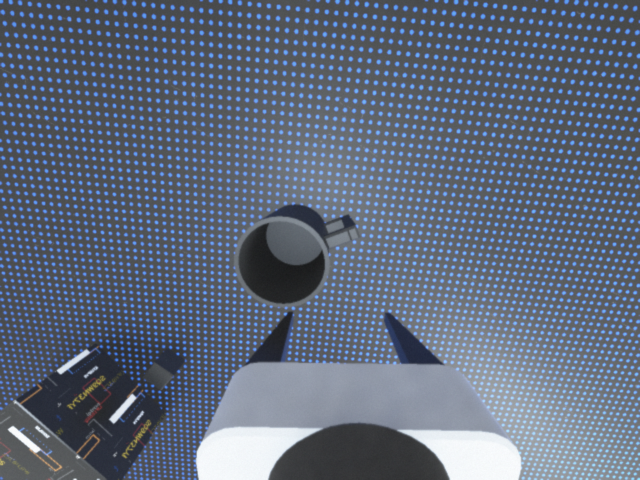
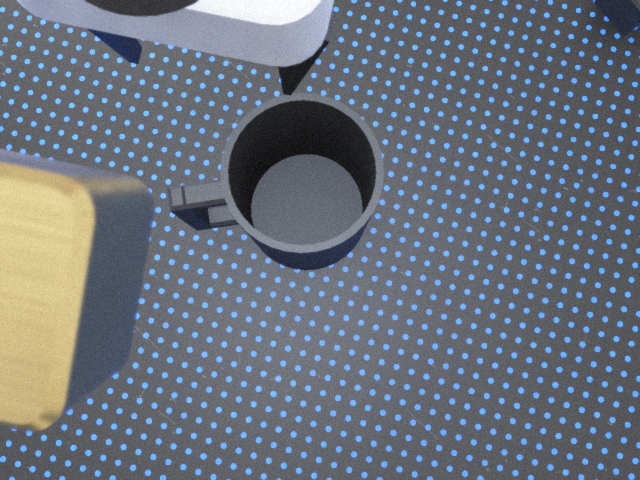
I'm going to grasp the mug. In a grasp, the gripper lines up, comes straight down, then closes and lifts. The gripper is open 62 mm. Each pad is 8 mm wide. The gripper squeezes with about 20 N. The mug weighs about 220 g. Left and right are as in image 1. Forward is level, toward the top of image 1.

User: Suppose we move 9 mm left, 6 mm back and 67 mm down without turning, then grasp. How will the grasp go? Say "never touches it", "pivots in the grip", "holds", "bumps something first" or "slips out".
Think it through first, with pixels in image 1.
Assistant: Open fingertips: (293, 284) and (358, 284)
Their height above the table: 61 mm
Way in: a finger hits the mug at (287, 306).
Answer: bumps something first
